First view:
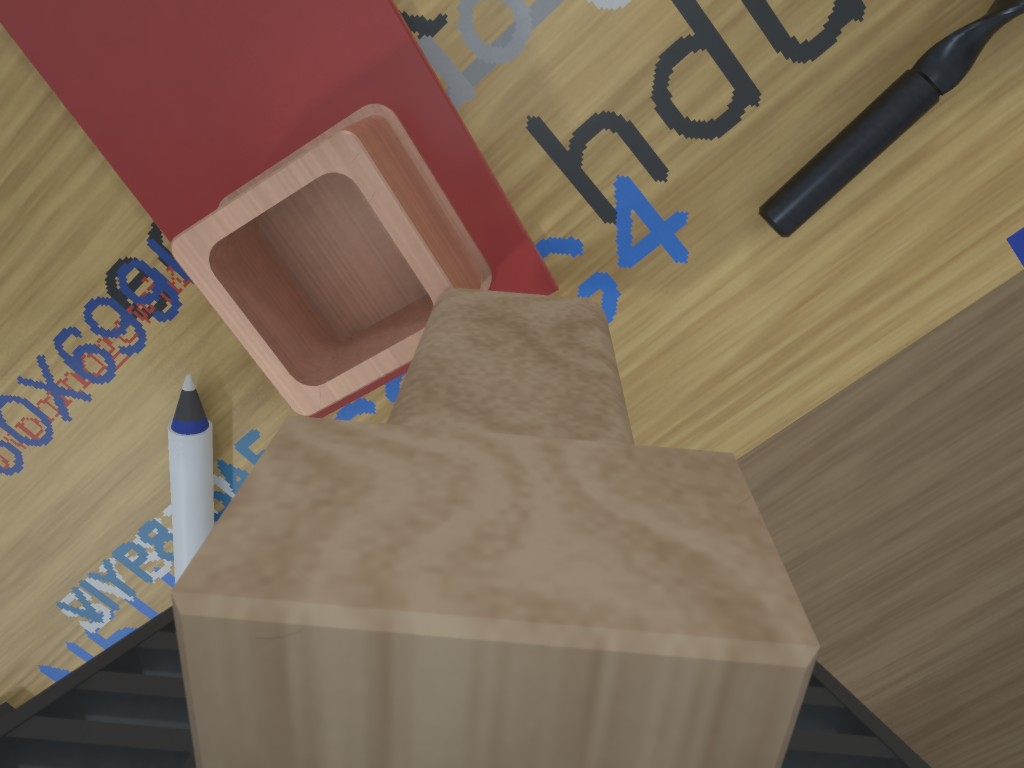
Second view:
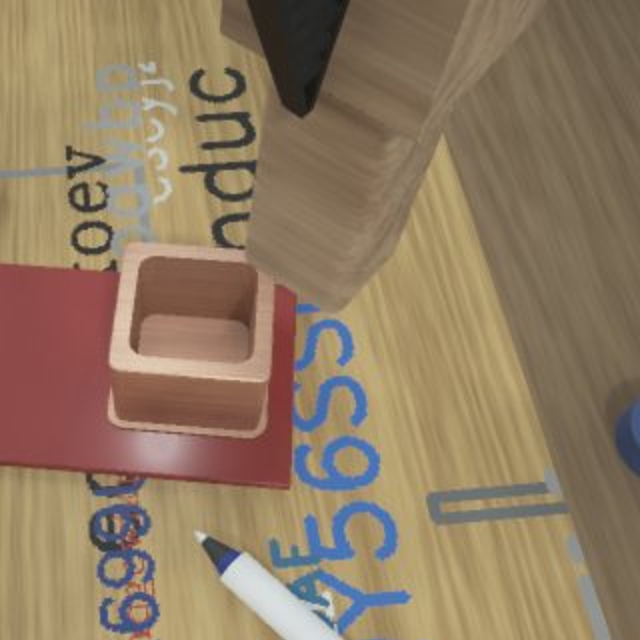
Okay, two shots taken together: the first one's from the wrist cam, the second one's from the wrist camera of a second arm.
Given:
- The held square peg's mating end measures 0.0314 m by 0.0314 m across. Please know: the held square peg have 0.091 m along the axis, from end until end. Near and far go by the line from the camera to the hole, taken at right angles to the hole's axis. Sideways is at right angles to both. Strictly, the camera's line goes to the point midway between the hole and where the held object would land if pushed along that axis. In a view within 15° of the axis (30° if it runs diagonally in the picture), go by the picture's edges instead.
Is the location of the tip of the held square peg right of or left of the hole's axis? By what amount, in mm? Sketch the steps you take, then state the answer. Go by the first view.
Tip at [515, 373], hole at [322, 286]
Gap along the axis ≈ 0.1 mm
Pushed straight in, it lands at [515, 372]
Its miss has a component of 211.5 px right
Scale that way ≈ 5.49 px/mm
Offset = 211.5 / 5.49 = 38.5 mm
=> 38.5 mm right

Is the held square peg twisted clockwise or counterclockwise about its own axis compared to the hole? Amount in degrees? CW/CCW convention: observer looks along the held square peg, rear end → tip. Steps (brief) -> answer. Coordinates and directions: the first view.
Across its tip, its midline runs from [431, 366] to [599, 380]
Matched to the hole, that would run from [445, 409] to [589, 334]
So it's rolled about 35° clockwise
=> 35° clockwise

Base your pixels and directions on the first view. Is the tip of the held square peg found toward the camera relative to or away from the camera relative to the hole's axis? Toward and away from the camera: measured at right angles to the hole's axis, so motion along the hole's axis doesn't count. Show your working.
The first view: tip at [515, 373], hole at [322, 286]
The second view: tip at [320, 250], hole at [194, 307]
Let g be the gap along the axis, d the offset away from the first view's camera, and s the offset to the right in the first view
s ≈ 38.5 mm
In the first view it looks -10.9 mm out along the axis: 0.4 g + 0.86 d - 0.31 s = -10.9
In the second view it looks 16.6 mm out along the axis: 0.6 g - 0.66 d + 0.45 s = 16.6
Solving: g = 0.1 mm, d = 1.2 mm
=> away

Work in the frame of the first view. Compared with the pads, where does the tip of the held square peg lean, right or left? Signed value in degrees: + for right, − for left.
0

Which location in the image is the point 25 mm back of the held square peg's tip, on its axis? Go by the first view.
[510, 438]

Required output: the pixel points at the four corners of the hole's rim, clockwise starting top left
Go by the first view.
[198, 254], [342, 161], [443, 317], [305, 394]

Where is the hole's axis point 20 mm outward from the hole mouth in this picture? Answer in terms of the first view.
[288, 324]

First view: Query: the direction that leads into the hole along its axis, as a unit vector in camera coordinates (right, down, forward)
[0.04, -0.42, 0.91]

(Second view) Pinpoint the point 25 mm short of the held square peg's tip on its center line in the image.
[339, 178]

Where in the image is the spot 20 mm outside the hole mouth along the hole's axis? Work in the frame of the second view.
[197, 255]

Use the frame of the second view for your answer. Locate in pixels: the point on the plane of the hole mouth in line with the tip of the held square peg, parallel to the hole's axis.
[320, 250]

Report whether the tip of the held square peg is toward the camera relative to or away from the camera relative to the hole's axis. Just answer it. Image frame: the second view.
away

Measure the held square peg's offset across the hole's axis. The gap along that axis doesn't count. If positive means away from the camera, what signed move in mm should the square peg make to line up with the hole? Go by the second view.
-24.5 mm
